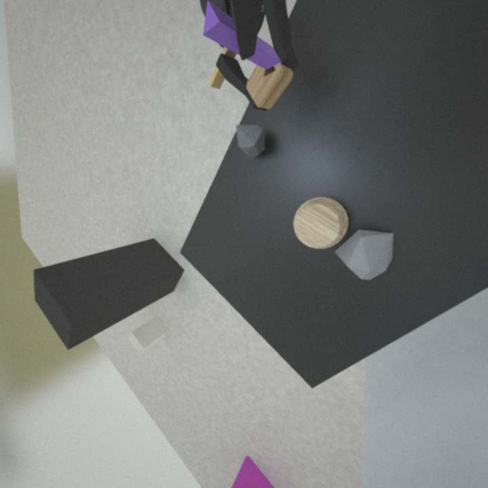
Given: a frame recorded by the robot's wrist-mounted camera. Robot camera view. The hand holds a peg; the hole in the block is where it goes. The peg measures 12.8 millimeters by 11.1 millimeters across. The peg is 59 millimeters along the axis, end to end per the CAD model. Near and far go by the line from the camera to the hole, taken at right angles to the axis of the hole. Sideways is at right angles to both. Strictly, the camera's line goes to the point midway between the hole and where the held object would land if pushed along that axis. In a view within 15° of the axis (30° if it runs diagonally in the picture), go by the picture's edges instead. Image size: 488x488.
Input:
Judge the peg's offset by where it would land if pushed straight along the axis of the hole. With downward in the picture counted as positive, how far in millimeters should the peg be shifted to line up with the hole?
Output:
+5.6 mm
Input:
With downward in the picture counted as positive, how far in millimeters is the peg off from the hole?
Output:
-5.6 mm
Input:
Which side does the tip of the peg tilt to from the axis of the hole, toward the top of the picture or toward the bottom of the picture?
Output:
down
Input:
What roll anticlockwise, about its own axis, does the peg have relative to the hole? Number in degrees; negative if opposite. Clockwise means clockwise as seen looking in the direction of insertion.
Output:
-1
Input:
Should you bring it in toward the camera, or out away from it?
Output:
Out away from it
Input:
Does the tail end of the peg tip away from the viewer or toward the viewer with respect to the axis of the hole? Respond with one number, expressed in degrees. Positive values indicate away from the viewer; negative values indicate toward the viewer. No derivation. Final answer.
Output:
-3
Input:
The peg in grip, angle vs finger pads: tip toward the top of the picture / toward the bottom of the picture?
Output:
down
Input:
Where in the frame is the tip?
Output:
[273, 59]
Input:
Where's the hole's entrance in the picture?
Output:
[269, 68]
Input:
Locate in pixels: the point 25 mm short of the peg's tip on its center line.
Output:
[251, 45]
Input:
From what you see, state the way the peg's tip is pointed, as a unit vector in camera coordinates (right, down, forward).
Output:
[0.64, -0.28, 0.72]
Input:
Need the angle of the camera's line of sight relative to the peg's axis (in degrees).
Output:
38
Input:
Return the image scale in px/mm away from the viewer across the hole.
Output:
0.9
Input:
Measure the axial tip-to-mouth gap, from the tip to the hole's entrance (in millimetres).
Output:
25.6
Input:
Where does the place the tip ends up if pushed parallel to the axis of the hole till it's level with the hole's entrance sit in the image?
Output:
[293, 67]
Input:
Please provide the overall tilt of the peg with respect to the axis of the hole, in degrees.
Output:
6
